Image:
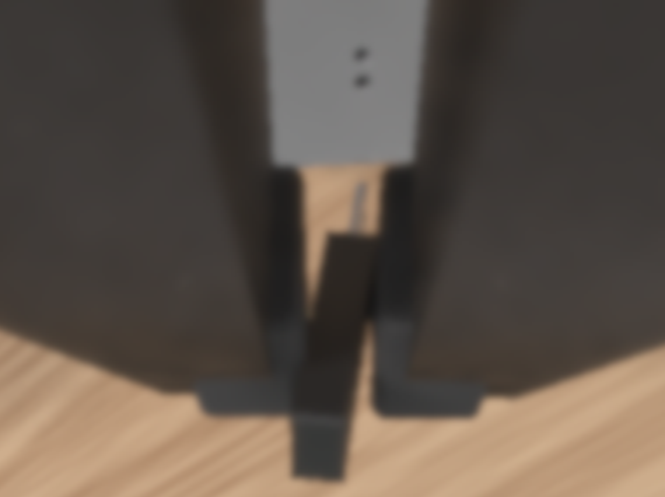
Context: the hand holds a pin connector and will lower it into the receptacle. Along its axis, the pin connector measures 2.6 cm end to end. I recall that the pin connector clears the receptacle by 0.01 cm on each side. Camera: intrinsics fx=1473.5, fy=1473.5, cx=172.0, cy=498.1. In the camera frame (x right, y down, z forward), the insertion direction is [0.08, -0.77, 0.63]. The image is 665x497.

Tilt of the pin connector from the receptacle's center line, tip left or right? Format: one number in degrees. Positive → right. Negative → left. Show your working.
Tip at (362, 200)
20 mm back along its center line: (328, 389)
If it were straight, that would be at (361, 397)
The difference has a component of 32.7 px left
At about 15.28 px/mm, that's 32.7 / 15.28 = 2.1 mm
Its rear end leans asin(2.1 / 20) = 6° that way, so its tip points right
Answer: 6
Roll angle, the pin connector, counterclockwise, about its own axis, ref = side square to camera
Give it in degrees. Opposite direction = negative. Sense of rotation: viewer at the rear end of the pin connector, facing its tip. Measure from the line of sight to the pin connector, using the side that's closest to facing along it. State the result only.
7
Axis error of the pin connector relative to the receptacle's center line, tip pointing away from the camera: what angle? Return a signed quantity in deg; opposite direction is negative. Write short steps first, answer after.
If it were straight, the pin connector would be seen about 39° from end-on
It's seen about 38° from end-on
Its rear end leans 39 - 38 = 1° closer to the camera, so its tip points farther from the camera
Answer: 1
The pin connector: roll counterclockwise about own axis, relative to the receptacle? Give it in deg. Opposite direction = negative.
-4
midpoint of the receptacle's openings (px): (362, 69)
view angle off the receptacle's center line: 35 deg
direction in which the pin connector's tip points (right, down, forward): [0.19, -0.75, 0.63]
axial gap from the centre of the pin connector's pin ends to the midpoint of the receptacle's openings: 16.5 mm
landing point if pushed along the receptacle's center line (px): (362, 69)
